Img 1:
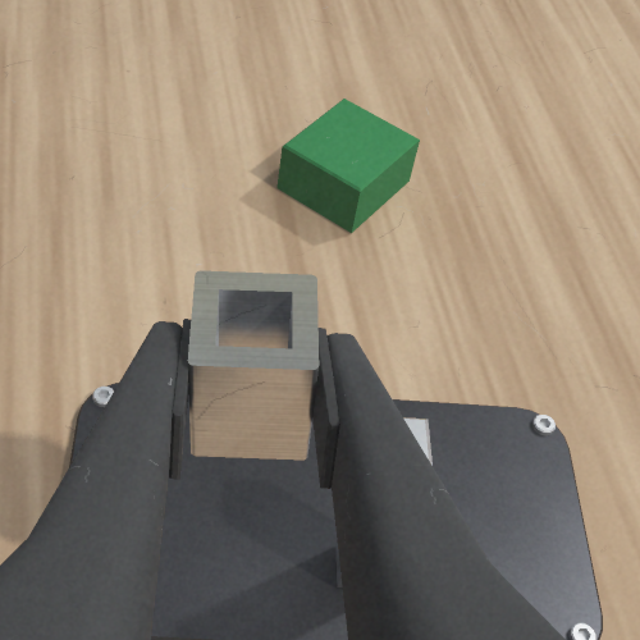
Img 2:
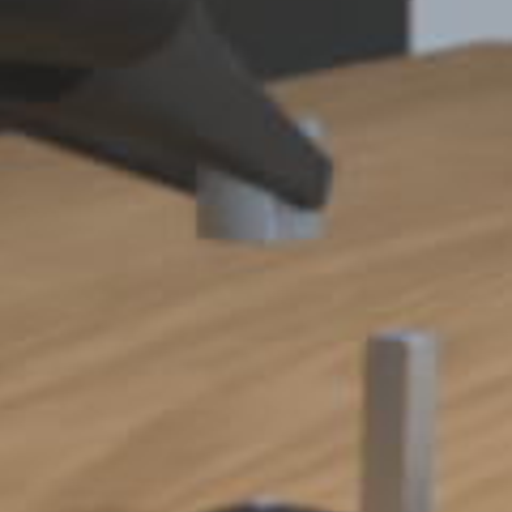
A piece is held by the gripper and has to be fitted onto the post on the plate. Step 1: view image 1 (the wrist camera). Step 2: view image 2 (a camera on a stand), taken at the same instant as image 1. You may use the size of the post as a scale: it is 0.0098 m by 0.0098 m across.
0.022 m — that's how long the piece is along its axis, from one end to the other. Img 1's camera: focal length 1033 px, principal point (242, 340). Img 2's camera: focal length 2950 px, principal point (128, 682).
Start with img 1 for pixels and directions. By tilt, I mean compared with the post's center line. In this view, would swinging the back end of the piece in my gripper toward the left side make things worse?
Yes
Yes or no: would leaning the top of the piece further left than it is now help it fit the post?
no
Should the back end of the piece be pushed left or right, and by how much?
Right, 3°
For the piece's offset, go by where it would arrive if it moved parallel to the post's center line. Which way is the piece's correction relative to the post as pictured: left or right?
Right
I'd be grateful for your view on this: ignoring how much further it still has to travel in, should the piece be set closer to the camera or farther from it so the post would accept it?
farther
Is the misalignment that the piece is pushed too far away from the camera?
No
